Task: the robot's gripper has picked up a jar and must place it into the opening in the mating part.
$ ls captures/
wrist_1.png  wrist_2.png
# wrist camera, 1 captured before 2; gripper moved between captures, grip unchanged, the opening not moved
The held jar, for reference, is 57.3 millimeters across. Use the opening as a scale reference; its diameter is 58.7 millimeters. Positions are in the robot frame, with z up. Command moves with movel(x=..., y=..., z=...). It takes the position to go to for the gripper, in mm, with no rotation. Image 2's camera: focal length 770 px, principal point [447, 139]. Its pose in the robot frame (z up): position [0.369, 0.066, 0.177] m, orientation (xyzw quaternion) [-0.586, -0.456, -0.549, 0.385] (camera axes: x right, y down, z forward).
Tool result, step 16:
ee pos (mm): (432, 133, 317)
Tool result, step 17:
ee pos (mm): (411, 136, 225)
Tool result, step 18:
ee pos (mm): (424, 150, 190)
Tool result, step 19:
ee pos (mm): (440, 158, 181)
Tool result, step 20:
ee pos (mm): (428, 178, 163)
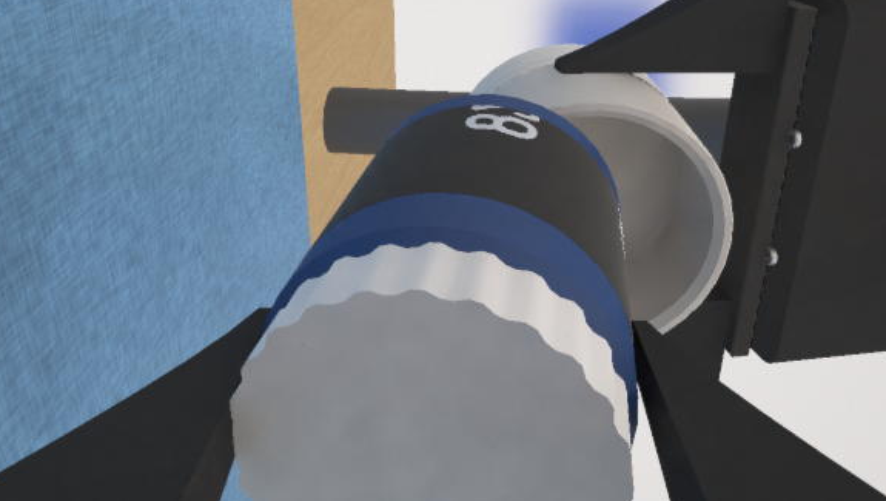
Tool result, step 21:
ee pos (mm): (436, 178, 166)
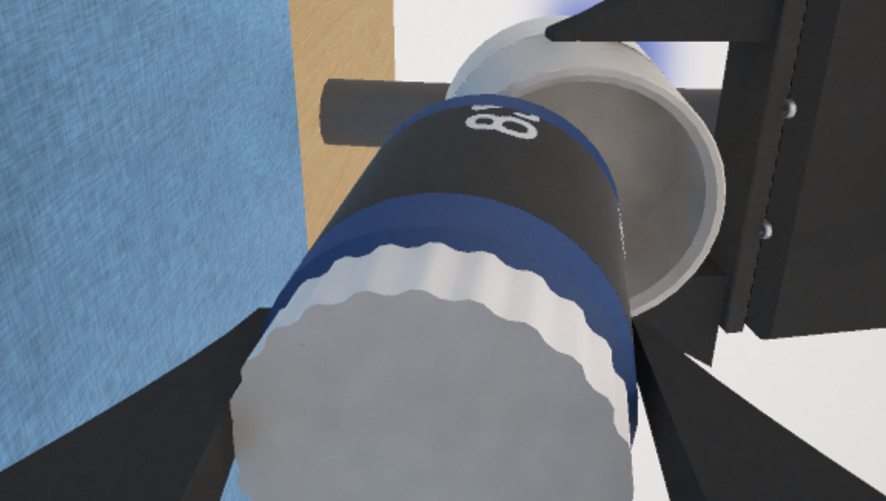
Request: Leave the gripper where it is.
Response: movel(x=436, y=178, z=166)
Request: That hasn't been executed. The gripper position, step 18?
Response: (424, 150, 190)
